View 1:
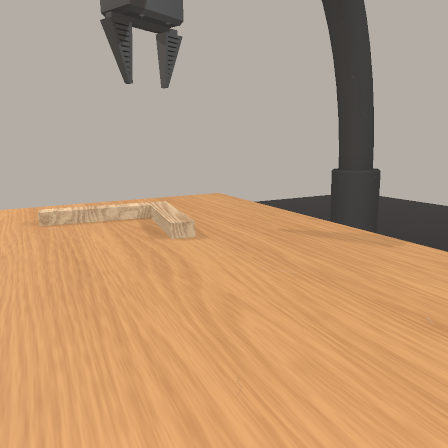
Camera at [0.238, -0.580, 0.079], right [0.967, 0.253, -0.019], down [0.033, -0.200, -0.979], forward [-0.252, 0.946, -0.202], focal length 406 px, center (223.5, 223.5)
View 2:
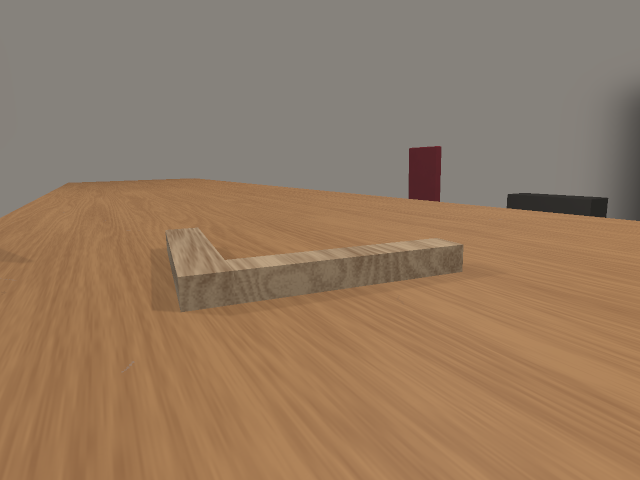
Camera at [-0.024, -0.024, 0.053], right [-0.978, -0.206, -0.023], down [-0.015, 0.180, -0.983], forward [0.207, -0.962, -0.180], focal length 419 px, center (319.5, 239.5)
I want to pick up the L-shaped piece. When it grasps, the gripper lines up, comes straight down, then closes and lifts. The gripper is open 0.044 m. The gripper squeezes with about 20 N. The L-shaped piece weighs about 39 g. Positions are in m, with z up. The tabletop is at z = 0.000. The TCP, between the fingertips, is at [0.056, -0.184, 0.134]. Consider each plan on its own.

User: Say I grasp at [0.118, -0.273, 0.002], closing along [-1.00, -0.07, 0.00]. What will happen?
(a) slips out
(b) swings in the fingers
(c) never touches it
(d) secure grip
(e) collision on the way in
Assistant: a

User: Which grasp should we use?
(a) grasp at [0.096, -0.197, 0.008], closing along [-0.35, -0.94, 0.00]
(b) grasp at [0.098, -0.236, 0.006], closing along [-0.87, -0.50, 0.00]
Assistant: (b)

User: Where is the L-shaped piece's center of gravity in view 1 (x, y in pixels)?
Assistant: [133, 215]

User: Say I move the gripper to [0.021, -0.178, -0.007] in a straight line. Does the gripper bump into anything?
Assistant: Yes.

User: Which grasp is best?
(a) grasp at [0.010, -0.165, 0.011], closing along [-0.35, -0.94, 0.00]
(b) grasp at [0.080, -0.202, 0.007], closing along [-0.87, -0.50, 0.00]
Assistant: (b)

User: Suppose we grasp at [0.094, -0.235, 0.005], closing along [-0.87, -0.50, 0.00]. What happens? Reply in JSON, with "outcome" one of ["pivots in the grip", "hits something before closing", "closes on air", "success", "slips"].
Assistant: {"outcome": "success"}

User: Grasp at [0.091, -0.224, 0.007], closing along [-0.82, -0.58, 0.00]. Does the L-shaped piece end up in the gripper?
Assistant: Yes

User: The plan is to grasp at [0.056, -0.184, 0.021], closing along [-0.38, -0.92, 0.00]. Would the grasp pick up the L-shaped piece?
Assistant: No.

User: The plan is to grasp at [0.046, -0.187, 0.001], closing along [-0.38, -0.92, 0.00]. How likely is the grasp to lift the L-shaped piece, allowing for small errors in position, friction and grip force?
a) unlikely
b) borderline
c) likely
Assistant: a
